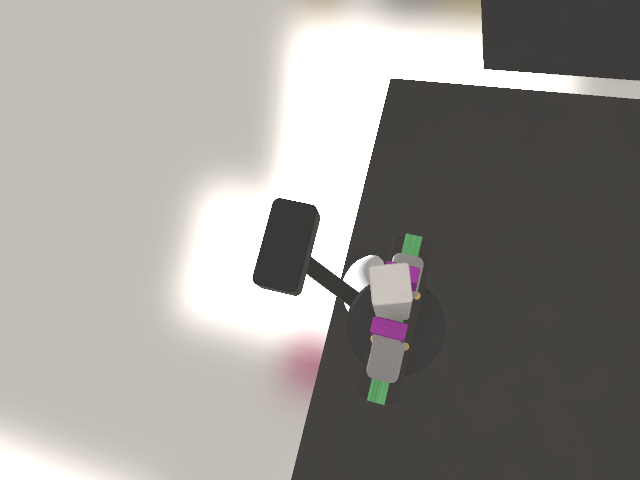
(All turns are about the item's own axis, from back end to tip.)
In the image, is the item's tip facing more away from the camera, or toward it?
Toward

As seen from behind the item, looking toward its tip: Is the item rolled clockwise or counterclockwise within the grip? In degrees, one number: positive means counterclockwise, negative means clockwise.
-19
